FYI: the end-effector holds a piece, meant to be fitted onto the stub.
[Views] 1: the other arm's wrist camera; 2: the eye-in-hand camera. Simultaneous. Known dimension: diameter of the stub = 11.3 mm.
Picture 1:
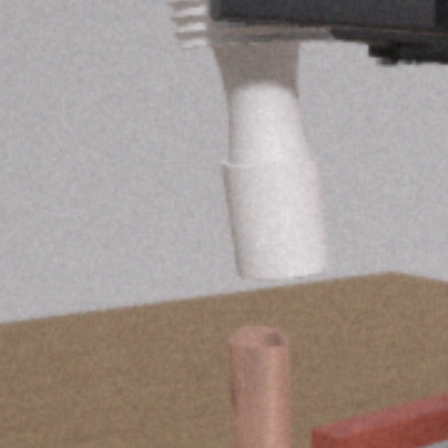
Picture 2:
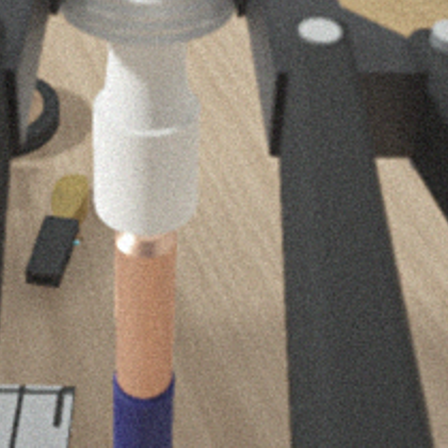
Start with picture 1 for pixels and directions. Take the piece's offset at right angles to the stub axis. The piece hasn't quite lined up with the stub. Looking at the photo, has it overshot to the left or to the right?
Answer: It has overshot to the right.
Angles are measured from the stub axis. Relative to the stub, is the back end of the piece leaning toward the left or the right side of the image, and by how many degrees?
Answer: Toward the left side, 5 degrees
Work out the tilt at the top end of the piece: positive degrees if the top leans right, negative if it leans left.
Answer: -5°
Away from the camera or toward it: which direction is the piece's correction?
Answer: Toward the camera.
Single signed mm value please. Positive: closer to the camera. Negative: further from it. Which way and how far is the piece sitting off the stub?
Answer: -0.9
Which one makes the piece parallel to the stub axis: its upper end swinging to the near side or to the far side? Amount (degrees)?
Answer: far side, 1°
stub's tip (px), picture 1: (258, 330)
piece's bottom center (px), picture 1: (284, 270)
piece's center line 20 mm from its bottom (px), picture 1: (269, 155)
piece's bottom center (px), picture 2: (146, 202)
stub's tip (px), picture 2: (146, 225)
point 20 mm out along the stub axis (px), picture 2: (147, 139)
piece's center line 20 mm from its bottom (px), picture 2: (147, 101)
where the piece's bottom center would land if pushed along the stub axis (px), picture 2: (145, 248)
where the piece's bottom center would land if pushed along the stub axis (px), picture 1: (286, 329)
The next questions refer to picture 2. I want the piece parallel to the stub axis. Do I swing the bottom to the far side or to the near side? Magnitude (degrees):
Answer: far side, 5°
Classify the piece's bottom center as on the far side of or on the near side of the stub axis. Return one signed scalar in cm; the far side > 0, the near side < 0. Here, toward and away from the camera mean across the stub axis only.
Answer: -0.54
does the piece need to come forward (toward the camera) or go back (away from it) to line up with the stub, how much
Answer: back, 5.4 mm
